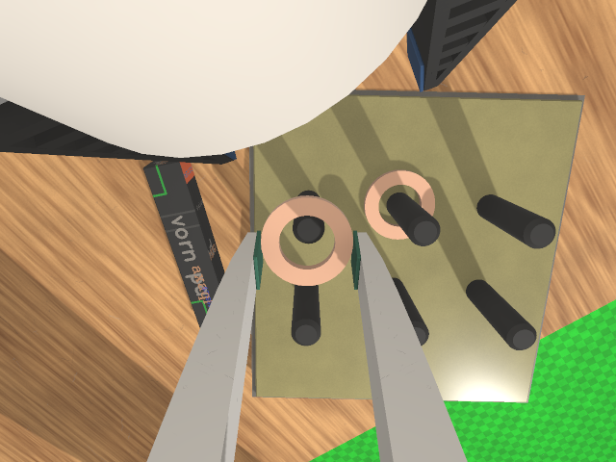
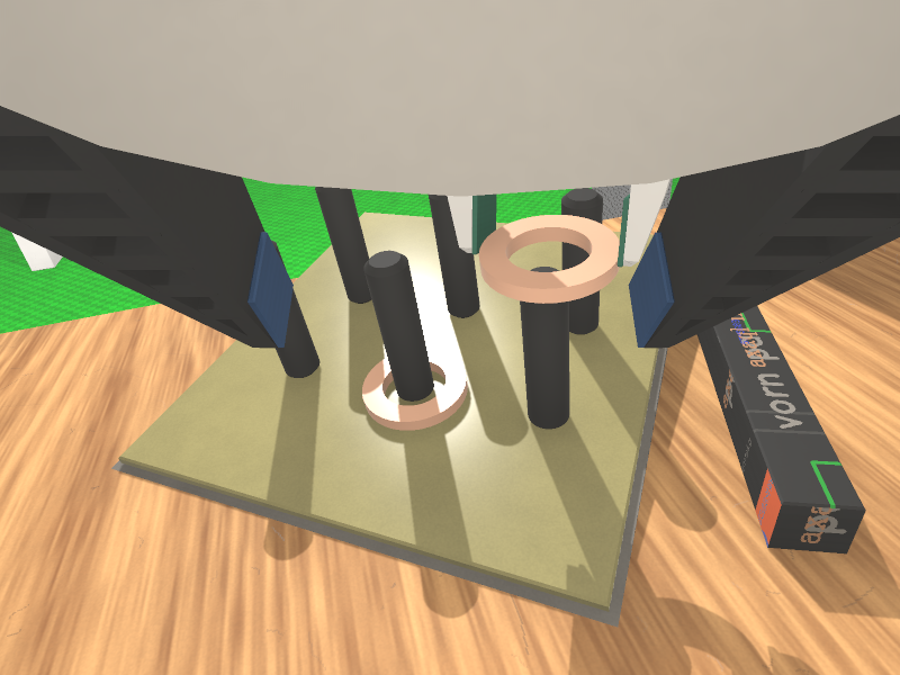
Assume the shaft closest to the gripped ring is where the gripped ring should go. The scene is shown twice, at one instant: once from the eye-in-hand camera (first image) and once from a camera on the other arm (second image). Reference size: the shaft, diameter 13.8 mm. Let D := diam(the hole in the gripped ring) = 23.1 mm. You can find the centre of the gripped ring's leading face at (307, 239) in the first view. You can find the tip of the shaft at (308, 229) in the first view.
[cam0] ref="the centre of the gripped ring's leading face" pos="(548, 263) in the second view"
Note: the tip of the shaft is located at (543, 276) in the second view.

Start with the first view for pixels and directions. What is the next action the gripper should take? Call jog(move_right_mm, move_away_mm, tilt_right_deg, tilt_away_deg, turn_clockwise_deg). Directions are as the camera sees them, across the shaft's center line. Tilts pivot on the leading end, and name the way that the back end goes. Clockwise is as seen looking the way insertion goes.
jog(0.7, -3.9, 0, 0, 0)
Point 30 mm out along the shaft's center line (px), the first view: (308, 252)
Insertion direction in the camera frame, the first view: [0.00, -0.27, 0.96]
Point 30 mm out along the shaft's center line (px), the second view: (539, 172)
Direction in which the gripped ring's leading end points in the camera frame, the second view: [0.12, 0.77, 0.63]
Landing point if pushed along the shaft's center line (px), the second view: (549, 268)
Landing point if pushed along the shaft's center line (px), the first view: (307, 238)
